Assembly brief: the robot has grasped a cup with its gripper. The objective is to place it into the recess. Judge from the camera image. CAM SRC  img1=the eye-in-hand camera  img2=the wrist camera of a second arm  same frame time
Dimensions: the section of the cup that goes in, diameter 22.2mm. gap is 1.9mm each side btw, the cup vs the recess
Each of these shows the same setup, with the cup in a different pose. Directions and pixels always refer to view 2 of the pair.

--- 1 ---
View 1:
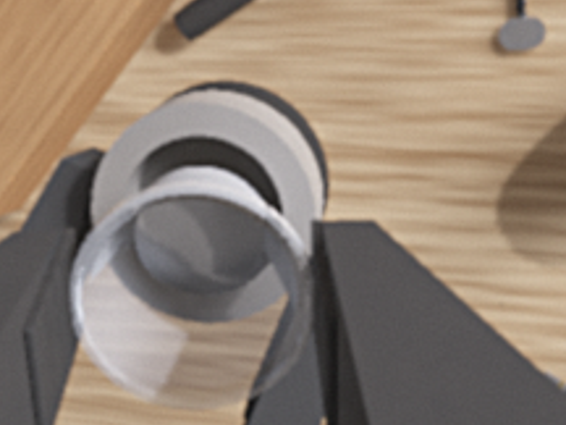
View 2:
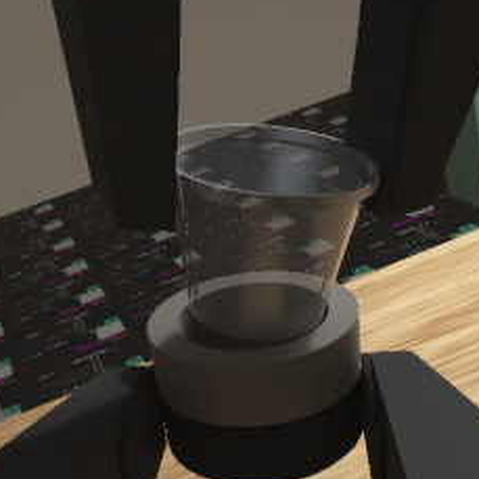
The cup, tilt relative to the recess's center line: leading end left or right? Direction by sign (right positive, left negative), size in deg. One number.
-10

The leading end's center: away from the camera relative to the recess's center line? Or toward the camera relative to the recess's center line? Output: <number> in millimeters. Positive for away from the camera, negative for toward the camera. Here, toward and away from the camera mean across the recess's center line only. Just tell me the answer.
-2
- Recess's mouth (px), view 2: (252, 313)
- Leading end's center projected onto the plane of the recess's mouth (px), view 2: (257, 319)
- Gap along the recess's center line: 2 mm

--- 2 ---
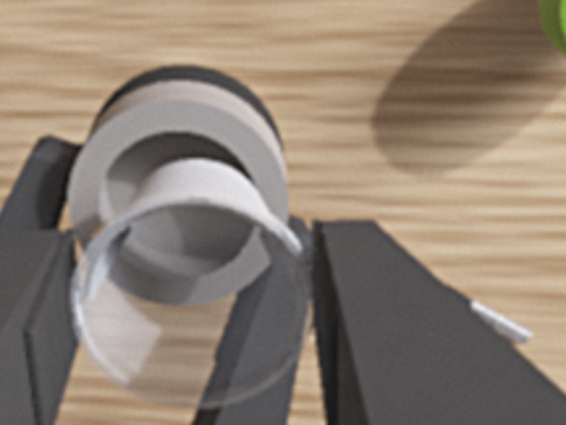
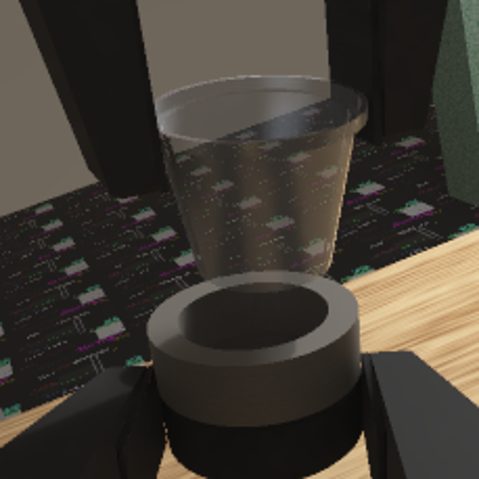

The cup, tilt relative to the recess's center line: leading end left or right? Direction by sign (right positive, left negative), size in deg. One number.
-2

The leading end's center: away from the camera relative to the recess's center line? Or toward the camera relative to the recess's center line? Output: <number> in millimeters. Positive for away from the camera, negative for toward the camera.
1
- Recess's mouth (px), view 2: (252, 313)
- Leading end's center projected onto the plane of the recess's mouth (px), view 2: (269, 309)
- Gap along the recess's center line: 9 mm

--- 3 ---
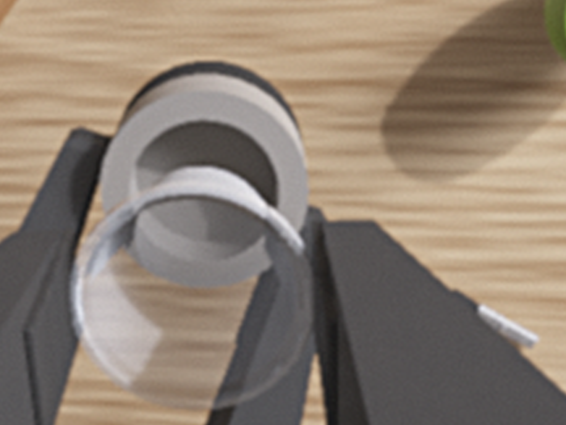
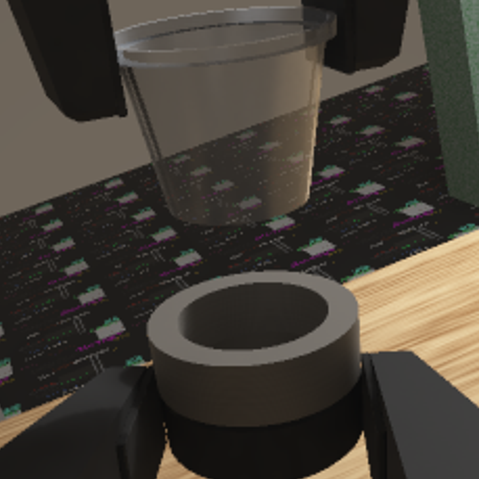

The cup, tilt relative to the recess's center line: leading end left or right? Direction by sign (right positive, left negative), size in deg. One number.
0

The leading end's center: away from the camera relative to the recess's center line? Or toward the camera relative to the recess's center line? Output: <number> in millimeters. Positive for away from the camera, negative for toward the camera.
0
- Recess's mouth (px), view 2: (252, 313)
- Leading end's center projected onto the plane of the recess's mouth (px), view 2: (252, 313)
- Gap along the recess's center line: 20 mm

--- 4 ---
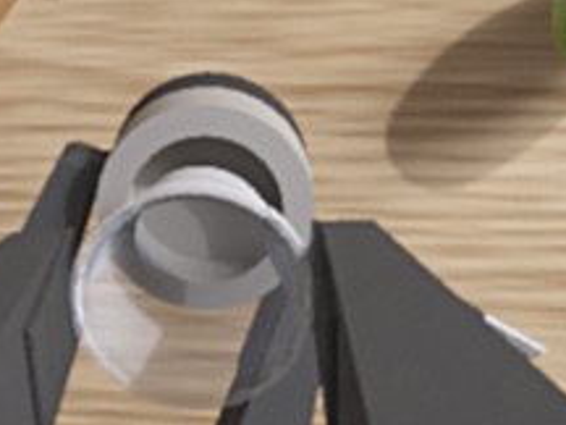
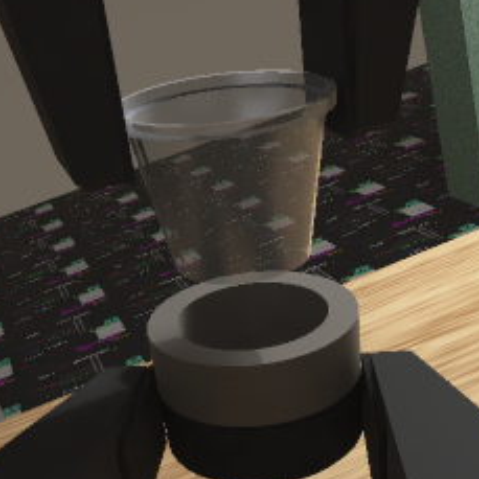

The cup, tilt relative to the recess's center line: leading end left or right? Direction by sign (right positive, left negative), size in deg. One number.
0

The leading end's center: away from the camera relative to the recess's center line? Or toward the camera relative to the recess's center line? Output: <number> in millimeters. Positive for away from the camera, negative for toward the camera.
0
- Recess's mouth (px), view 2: (252, 313)
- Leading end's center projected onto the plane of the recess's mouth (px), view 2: (249, 314)
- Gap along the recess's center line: 11 mm

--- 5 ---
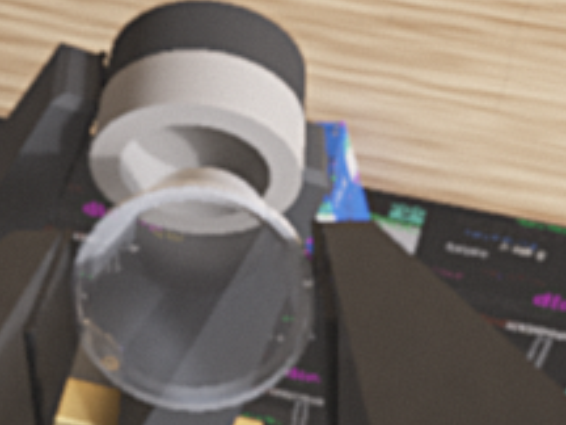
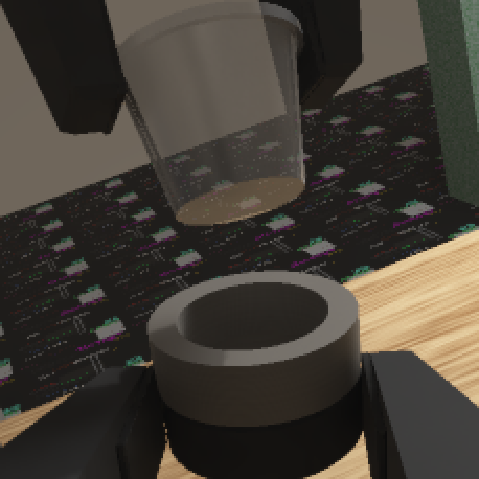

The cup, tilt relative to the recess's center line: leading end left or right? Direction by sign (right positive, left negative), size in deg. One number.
7

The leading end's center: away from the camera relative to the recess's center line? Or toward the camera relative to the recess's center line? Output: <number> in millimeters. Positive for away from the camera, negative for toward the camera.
7
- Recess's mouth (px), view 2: (252, 313)
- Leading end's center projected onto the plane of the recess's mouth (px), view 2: (251, 296)
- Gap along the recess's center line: 17 mm
